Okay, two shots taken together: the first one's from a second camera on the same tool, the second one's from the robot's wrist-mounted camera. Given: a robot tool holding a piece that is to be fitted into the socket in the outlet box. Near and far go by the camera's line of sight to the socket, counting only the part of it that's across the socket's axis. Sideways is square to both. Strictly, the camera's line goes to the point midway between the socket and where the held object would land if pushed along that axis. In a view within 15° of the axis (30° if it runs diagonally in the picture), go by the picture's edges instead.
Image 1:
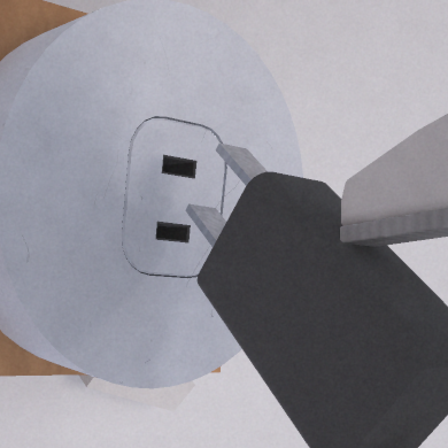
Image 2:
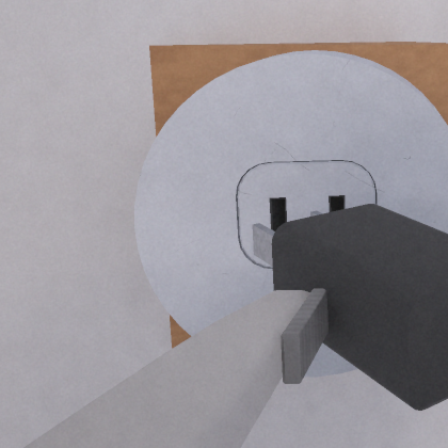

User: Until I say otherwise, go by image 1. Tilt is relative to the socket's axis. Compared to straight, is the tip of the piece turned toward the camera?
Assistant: No

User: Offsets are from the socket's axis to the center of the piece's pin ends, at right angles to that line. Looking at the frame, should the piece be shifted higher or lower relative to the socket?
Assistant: Lower

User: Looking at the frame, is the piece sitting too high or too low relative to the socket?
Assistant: Too high

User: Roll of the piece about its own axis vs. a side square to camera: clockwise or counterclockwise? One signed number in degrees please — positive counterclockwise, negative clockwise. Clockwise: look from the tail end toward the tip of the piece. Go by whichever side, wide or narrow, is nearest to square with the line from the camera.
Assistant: 30

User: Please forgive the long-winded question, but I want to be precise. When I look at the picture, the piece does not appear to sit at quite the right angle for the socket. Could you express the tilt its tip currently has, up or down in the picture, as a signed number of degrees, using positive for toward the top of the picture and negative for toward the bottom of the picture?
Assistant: +33°

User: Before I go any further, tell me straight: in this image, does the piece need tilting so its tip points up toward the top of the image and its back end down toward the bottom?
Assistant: No

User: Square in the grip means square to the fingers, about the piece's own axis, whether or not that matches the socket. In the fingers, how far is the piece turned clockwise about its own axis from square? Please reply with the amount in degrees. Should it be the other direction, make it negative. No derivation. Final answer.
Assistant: 2

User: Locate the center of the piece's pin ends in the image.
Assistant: (214, 179)

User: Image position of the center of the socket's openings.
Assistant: (176, 199)

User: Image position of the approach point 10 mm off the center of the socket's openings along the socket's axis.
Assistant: (209, 198)

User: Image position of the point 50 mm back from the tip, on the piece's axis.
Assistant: (370, 368)

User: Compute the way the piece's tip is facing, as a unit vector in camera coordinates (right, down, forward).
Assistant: [-0.35, -0.68, 0.64]

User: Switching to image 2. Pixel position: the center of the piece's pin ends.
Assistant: (285, 231)

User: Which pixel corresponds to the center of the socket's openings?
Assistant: (308, 214)

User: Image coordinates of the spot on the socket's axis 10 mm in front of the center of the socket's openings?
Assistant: (303, 227)

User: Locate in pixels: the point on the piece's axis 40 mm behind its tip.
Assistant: (401, 294)

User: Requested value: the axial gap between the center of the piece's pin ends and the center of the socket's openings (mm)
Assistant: 11.4 mm

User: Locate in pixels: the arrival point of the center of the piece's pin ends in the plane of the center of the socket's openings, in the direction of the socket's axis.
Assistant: (291, 216)

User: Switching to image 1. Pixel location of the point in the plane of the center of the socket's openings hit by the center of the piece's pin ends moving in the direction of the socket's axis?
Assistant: (176, 181)
